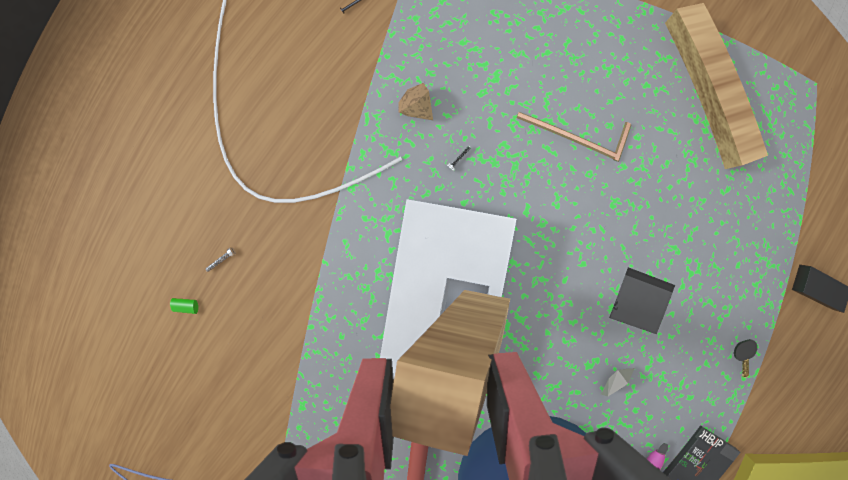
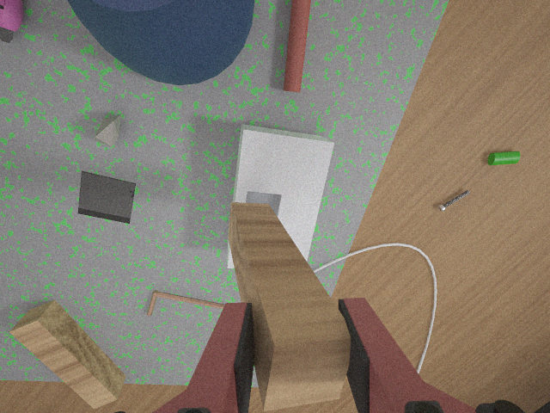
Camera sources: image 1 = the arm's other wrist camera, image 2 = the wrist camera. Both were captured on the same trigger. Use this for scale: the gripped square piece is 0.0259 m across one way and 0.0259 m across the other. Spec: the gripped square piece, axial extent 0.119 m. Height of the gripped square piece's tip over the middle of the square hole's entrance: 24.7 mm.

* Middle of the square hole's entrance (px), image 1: (464, 303)
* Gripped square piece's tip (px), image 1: (483, 316)
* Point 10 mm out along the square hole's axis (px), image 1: (463, 306)
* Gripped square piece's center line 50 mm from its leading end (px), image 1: (469, 343)
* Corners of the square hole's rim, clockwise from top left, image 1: (447, 277), (489, 286), (481, 327), (439, 319)
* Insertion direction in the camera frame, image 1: [0.16, -0.05, 0.99]
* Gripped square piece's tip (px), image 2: (248, 220)
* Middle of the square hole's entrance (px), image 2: (262, 209)
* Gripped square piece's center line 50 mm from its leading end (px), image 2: (263, 257)
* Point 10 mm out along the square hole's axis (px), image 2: (263, 214)
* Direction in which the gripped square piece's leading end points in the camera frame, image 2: [-0.24, -0.34, 0.91]
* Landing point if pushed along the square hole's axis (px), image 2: (246, 206)
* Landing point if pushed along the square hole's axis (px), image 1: (484, 308)
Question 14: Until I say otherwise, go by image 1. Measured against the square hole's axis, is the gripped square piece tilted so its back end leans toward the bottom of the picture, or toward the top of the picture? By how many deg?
Down, 1°
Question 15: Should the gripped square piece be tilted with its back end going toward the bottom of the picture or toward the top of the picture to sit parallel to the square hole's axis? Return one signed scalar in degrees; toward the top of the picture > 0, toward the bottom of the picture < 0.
1
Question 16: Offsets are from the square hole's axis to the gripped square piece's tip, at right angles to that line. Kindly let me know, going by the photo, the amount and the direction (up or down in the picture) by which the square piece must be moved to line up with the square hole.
Up, 2.8 mm
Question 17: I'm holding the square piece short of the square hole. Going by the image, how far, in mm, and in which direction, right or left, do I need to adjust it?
12.2 mm, left
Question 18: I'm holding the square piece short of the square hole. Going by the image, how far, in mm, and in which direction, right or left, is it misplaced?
12.2 mm, right
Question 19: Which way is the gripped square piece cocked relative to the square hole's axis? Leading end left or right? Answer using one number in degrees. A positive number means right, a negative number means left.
5
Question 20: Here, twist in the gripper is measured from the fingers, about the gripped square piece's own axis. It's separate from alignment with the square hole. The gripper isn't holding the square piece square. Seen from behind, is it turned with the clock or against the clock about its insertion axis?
It's turned with the clock.
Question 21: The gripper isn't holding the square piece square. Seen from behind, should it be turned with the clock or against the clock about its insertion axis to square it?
It should be turned against the clock.
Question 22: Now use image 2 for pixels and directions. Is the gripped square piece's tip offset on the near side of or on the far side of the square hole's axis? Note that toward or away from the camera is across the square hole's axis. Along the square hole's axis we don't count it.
Near side
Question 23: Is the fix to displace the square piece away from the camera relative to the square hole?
Yes
